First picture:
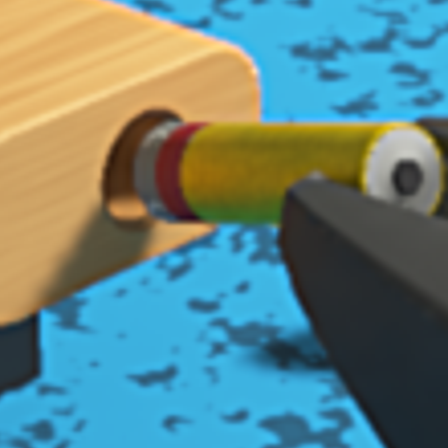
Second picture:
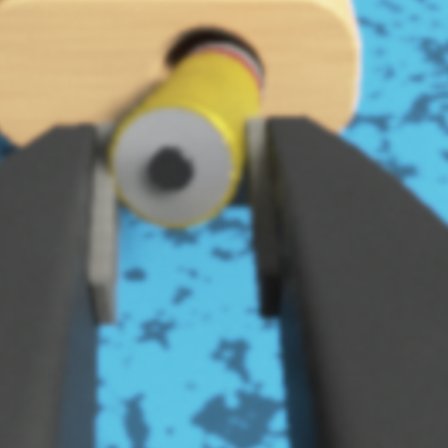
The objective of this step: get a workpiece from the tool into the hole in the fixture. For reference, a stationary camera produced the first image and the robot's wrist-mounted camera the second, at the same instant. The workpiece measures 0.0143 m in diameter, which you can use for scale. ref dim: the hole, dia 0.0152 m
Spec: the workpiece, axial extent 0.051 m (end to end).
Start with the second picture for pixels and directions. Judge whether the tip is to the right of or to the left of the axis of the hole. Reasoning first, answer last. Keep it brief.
Tip at [218, 88], hole at [207, 79]
Gap along the axis ≈ 3.3 mm
Pushed straight in, it lands at [218, 79]
Its miss has a component of 11.4 px right
Scale that way ≈ 6.26 px/mm
Offset = 11.4 / 6.26 = 1.8 mm
Answer: right
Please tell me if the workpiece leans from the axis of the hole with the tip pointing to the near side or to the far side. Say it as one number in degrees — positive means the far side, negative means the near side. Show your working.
If it were straight, the workpiece would be seen about 28° from end-on
It's seen about 11° from end-on
Its back end leans 28 - 11 = 17° to the near side, so its tip points to the far side
Answer: 17
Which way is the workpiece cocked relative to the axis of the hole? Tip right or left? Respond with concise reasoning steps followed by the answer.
Tip at [218, 88]
50 mm back along its center line: [172, 167]
If it were straight, that would be at [211, 292]
The difference has a component of 43.9 px left
At about 9.01 px/mm, that's 43.9 / 9.01 = 4.9 mm
Its back end leans asin(4.9 / 50) = 6° that way, so its tip points right
Answer: right
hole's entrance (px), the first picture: [147, 170]
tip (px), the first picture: [172, 173]
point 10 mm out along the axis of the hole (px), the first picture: [197, 190]
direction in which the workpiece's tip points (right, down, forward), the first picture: [-0.65, -0.10, 0.75]
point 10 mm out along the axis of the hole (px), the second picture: [205, 109]
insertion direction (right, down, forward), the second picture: [0.00, -0.55, 0.84]
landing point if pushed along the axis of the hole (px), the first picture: [156, 166]
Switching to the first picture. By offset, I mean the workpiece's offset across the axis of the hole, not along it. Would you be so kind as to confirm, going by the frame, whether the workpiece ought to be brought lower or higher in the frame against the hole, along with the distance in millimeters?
Lower, 1.0 mm
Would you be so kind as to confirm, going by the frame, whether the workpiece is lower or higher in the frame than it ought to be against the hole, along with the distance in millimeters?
Higher, 1.0 mm
